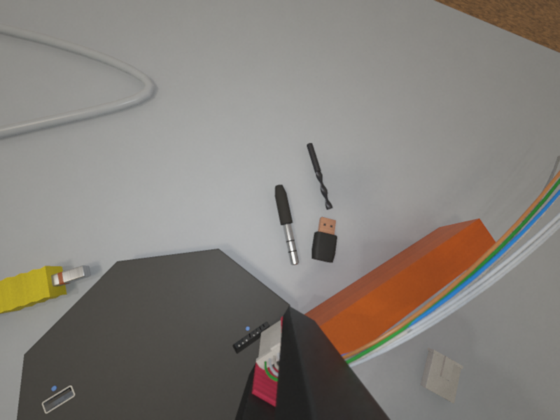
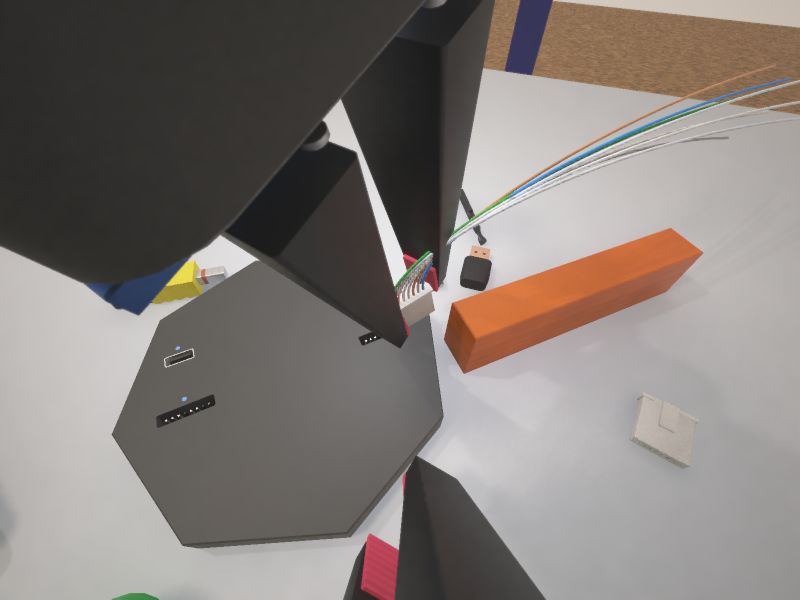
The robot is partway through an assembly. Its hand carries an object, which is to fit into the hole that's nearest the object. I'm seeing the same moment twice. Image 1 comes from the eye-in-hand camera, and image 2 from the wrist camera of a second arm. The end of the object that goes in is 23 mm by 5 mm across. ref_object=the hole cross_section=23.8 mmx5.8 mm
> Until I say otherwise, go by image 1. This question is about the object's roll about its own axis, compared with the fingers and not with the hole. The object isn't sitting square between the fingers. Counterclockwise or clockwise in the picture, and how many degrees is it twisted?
Clockwise, 27°
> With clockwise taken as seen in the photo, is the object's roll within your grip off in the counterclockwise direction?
No
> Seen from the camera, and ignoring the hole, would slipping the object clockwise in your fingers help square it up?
No
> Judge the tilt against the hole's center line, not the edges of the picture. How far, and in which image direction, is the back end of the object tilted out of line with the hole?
9° to the left
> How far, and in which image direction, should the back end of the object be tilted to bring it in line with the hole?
9° to the right
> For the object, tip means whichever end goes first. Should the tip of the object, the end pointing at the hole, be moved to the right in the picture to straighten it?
No
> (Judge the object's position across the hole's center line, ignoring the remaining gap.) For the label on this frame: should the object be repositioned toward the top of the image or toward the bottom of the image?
Bottom
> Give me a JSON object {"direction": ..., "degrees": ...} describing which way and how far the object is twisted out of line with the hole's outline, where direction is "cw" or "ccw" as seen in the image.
{"direction": "ccw", "degrees": 3}
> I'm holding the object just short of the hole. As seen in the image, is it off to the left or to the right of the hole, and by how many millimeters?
To the right, 16 mm
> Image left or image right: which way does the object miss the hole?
Image right
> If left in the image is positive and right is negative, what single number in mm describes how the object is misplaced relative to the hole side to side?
-16 mm
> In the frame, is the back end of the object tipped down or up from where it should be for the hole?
down
